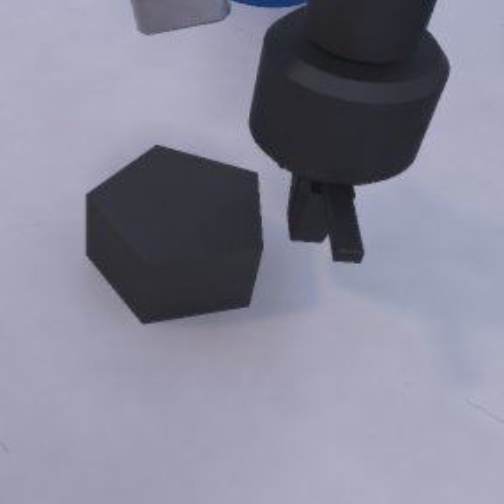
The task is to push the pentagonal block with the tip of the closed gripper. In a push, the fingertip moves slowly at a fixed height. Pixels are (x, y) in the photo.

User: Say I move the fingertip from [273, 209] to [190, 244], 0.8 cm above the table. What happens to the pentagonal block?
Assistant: It slides along with almost no turn.
